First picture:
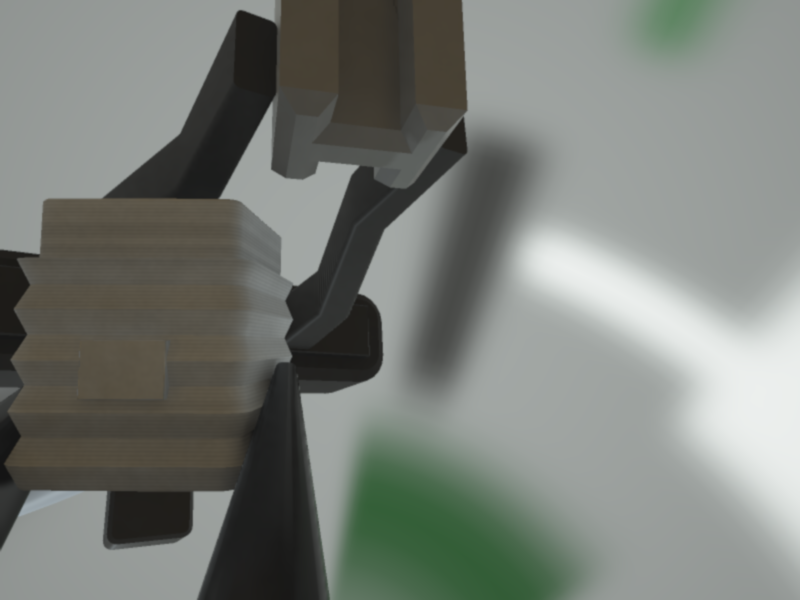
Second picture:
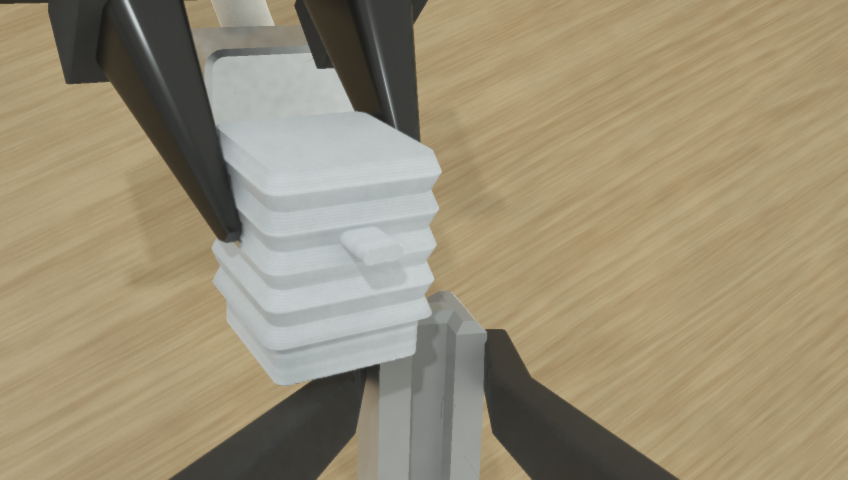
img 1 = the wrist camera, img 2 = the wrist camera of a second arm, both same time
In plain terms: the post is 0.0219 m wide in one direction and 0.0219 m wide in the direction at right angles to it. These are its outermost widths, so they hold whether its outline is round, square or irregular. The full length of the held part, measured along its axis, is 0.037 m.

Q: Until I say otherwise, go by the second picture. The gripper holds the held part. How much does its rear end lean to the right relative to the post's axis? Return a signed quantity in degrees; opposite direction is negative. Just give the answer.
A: +1.4
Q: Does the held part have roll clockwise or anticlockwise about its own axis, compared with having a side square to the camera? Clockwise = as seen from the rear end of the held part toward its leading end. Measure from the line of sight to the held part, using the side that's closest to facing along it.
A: Anticlockwise
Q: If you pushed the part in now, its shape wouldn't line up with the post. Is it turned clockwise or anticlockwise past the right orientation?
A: It's turned anticlockwise past it.
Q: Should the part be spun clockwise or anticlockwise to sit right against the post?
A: clockwise
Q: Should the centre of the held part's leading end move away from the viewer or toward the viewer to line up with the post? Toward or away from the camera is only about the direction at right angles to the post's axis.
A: Away
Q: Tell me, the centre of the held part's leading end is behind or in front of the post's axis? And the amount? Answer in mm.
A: 24.6 mm in front
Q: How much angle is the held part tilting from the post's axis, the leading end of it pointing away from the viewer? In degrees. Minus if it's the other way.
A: +6.2
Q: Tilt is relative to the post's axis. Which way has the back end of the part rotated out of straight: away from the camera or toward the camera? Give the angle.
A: Toward the camera, 6.2°
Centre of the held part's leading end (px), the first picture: x=179, y=221
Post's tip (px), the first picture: x=359, y=157
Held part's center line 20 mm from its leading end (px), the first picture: x=174, y=352
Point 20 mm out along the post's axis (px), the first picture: x=360, y=306
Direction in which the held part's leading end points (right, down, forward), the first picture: [0.00, -1.00, 0.08]
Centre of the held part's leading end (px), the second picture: x=319, y=336
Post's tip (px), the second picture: x=420, y=307
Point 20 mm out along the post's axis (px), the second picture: x=423, y=214
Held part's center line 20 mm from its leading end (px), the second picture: x=321, y=233
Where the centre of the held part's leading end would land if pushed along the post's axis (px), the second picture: x=319, y=355
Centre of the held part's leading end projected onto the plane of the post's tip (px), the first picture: x=180, y=198
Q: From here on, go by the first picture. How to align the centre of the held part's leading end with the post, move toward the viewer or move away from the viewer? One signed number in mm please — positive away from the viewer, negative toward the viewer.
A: -19.6
